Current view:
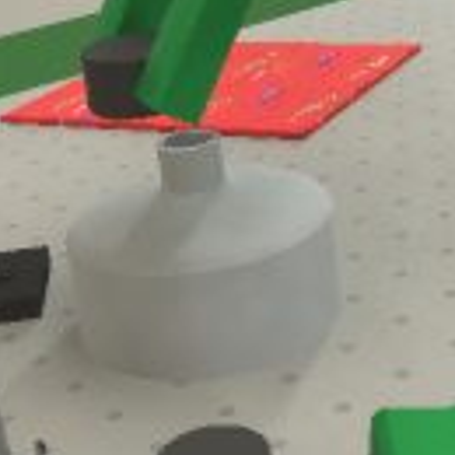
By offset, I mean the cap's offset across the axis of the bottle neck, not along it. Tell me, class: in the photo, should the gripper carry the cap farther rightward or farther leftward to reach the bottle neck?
It should carry it farther rightward.
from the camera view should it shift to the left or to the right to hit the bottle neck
to the right
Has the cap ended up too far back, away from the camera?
No
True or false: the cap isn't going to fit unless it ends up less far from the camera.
False
